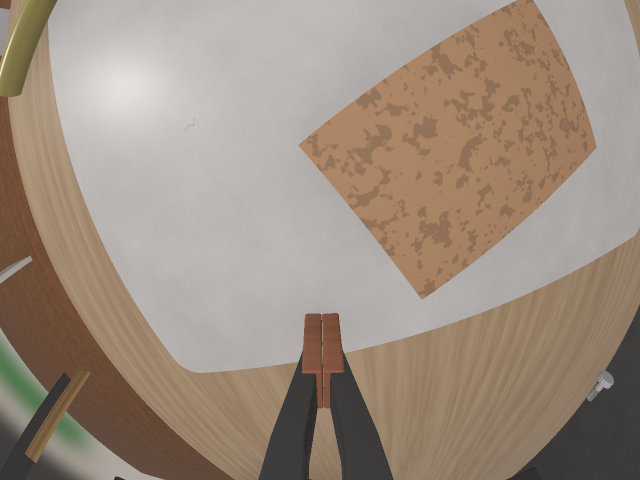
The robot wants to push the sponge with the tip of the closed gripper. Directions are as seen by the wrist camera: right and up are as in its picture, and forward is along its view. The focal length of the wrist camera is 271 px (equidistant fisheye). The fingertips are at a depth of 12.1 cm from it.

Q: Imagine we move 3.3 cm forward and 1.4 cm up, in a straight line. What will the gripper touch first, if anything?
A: The table
